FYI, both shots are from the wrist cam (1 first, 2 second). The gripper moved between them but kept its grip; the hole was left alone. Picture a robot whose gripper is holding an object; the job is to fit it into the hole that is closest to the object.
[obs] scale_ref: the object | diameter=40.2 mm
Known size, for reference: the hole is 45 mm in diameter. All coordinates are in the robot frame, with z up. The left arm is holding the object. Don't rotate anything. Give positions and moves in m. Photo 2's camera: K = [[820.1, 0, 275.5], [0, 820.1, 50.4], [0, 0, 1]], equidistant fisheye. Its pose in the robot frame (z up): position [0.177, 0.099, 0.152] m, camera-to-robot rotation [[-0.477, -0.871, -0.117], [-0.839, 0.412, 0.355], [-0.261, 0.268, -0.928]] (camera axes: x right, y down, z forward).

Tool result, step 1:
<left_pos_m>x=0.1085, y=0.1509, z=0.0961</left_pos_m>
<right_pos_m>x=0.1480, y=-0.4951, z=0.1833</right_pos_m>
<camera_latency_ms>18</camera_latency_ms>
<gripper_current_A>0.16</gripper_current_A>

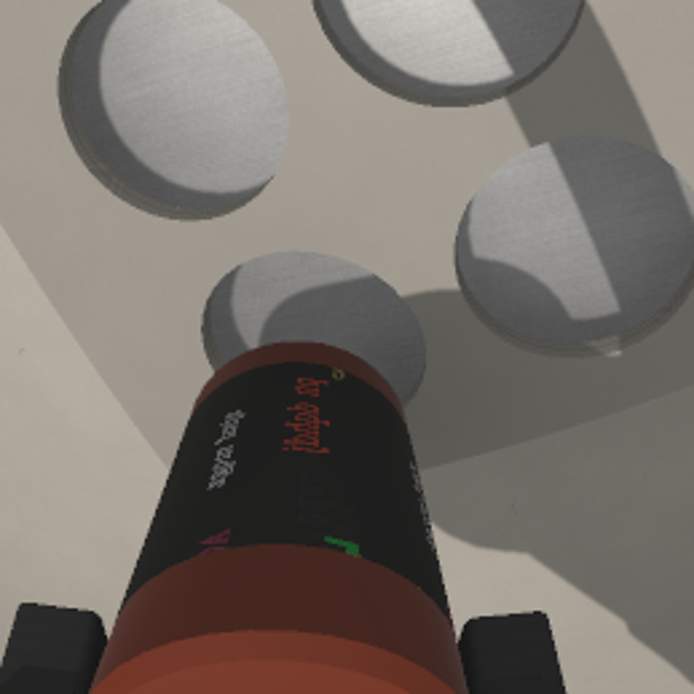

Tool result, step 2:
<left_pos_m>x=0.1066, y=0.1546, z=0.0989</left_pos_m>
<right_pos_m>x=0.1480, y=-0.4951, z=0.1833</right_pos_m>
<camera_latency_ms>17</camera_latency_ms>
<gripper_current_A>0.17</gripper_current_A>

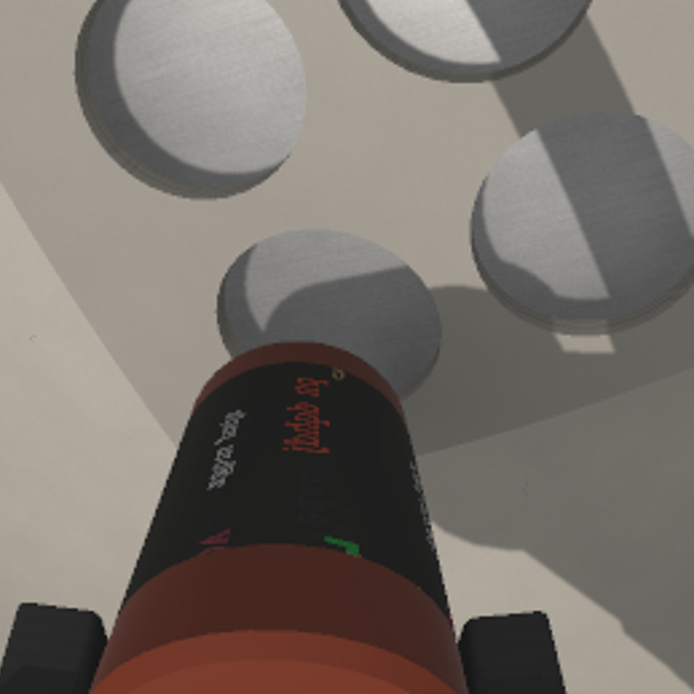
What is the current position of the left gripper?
x=0.1066, y=0.1546, z=0.0989
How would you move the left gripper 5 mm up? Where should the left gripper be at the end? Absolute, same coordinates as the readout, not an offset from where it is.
x=0.1066, y=0.1546, z=0.1039
